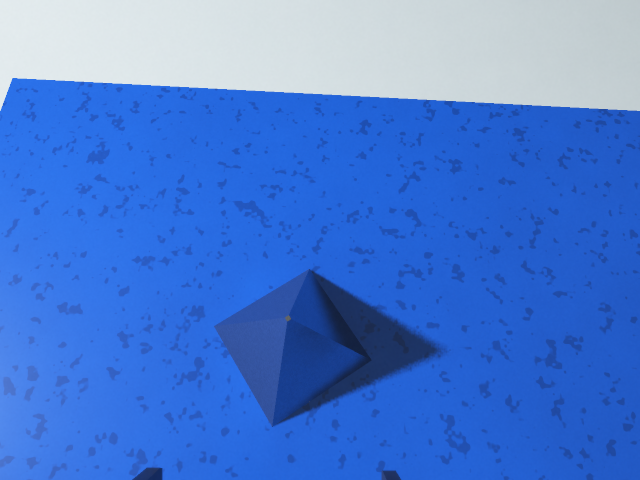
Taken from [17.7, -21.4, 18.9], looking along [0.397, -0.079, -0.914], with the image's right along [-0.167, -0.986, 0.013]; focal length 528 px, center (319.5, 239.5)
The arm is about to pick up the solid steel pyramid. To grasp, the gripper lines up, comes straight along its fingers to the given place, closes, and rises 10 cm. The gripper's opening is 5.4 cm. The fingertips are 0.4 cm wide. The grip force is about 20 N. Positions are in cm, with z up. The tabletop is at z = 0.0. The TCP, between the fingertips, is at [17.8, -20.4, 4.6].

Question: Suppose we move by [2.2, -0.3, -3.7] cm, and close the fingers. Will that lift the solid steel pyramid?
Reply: No
